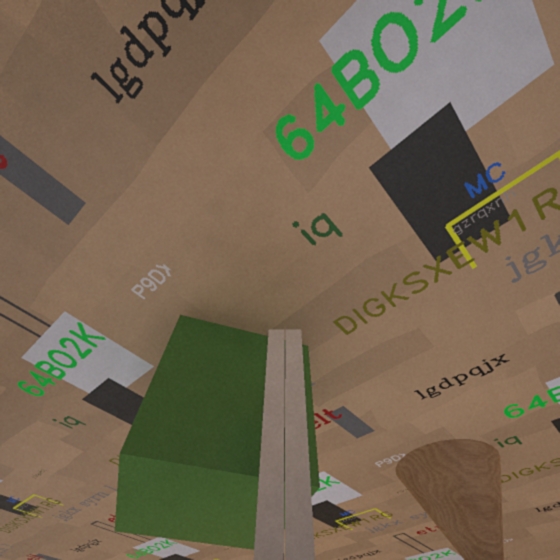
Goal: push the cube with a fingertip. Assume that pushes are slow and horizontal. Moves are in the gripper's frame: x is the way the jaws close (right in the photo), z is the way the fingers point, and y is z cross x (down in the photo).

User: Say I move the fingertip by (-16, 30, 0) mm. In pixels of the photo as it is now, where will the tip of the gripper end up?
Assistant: (240, 400)

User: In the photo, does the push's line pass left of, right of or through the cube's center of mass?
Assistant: Through it

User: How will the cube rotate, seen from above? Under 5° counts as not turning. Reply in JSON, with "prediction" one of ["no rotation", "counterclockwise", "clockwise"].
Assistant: {"prediction": "no rotation"}

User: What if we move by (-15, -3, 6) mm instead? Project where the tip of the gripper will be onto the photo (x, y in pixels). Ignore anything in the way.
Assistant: (236, 320)
